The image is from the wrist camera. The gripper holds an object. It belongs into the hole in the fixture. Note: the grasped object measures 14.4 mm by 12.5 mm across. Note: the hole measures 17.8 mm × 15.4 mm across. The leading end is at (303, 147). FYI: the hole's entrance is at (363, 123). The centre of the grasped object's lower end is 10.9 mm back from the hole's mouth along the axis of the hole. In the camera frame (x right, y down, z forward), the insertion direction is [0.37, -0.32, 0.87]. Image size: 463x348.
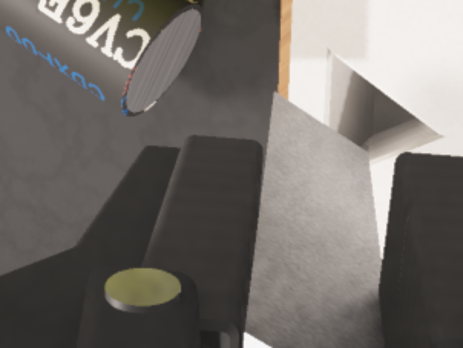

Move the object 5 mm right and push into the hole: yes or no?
No. Tilt the object's rear end 20 deg left and 4 deg toward the top of the picture, pivoting on its leading end. Twist it 3 deg counterclockwise, as seen from its rear end. Then make that move, and slide it straight in.
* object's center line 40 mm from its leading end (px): (297, 311)
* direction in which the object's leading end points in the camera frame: [0.02, -0.41, 0.91]
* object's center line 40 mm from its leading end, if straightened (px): (146, 271)
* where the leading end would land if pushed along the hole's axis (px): (331, 124)
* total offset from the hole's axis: 5 mm
